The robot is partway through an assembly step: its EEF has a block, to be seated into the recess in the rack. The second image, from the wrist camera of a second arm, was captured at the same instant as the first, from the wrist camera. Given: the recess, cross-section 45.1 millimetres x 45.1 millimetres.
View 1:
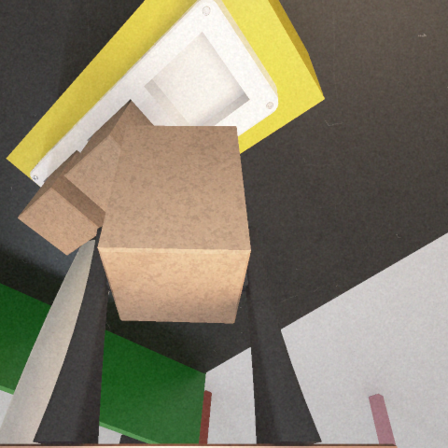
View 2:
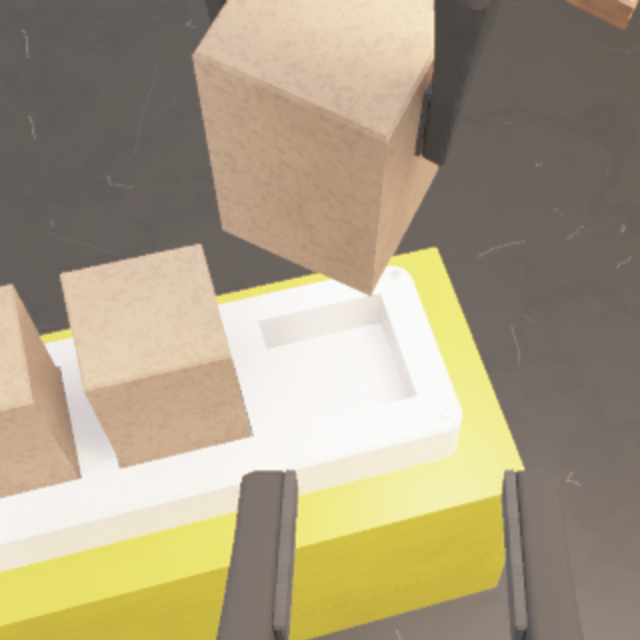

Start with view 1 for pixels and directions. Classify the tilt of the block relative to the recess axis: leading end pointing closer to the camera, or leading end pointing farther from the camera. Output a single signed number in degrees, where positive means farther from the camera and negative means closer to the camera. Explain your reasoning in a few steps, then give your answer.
Leading end at (181, 169)
50 mm back along its center line: (177, 259)
If it were straight, that would be at (160, 247)
The difference has a component of 8.7 px farther from the camera
At about 2.03 px/mm, that's 8.7 / 2.03 = 4.3 mm
Its tail end leans asin(4.3 / 50) = 5° that way, so its leading end points closer to the camera
Final answer: -5
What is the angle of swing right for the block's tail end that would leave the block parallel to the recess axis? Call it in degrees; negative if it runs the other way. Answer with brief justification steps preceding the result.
Leading end at (181, 169)
50 mm back along its center line: (177, 259)
If it were straight, that would be at (160, 247)
The difference has a component of 20.5 px right
At about 2.91 px/mm, that's 20.5 / 2.91 = 7.0 mm
Its tail end leans asin(7.0 / 50) = 8° that way, so its leading end points left
Final answer: -8
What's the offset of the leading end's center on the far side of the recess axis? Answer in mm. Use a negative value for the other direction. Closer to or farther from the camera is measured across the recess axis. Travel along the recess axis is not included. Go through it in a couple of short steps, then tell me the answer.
View 1: leading end at (181, 169), recess at (196, 93)
View 2: leading end at (332, 201), recess at (336, 357)
Let g be the gap along the axis, d the offset away from view 1's camera, and s the offset to the right in view 1
s ≈ 4.0 mm
In view 1 it looks 30.6 mm out along the axis: 0.36 g + 0.93 d - 0.02 s = 30.6
In view 2 it looks 41.2 mm out along the axis: 0.56 g - 0.6 d - 0.57 s = 41.2
Solving: g = 79.9 mm, d = 2.1 mm
Final answer: 2.1
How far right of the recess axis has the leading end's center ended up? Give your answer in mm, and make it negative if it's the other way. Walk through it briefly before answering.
Leading end at (181, 169), recess at (196, 93)
Gap along the axis ≈ 79.5 mm
Pushed straight in, it lands at (201, 99)
Its miss has a component of 6.7 px right
Scale that way ≈ 1.68 px/mm
Offset = 6.7 / 1.68 = 4.0 mm
Final answer: 4.0
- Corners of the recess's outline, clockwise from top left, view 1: (143, 86), (202, 31), (250, 99), (191, 142)
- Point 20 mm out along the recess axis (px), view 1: (192, 106)
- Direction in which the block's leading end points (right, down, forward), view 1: [0.04, -0.78, 0.62]
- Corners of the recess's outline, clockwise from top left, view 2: (257, 320), (380, 292), (418, 396), (289, 427)
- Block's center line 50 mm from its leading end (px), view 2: (335, 65)
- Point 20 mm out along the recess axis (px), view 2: (334, 322)
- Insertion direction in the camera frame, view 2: [-0.03, 0.40, 0.92]
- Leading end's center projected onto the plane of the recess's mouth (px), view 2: (340, 368)
